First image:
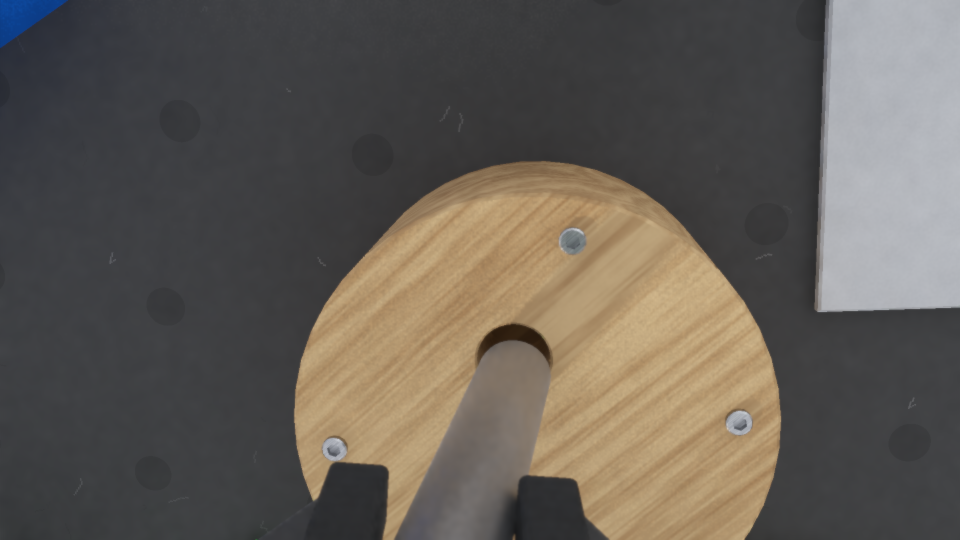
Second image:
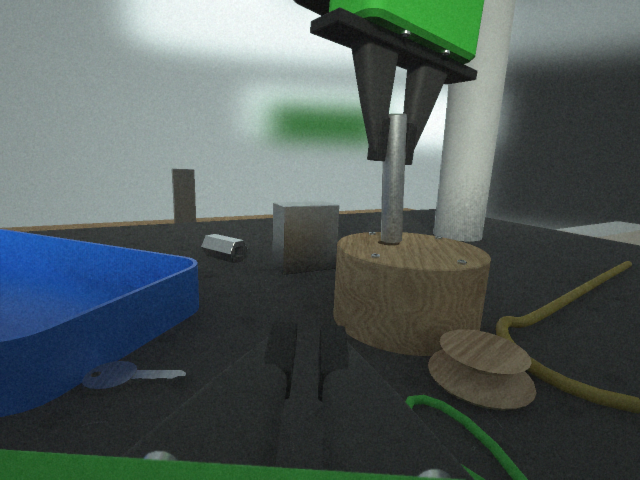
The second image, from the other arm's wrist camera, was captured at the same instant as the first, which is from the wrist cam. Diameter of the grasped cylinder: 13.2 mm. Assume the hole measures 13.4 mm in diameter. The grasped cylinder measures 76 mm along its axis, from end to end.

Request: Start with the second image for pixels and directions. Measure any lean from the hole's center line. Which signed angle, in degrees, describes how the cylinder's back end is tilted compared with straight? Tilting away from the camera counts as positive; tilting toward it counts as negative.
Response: -4°

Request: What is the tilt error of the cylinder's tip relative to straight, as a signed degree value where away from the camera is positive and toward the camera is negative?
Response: +4°

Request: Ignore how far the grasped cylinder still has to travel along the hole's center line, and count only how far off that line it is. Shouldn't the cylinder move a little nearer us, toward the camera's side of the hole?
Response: No

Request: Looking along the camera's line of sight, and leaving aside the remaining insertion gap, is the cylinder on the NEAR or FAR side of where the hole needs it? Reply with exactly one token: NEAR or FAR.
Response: NEAR

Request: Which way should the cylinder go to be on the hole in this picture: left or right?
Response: left

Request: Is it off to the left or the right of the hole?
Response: right

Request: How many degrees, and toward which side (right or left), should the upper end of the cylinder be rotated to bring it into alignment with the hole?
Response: 3° to the right
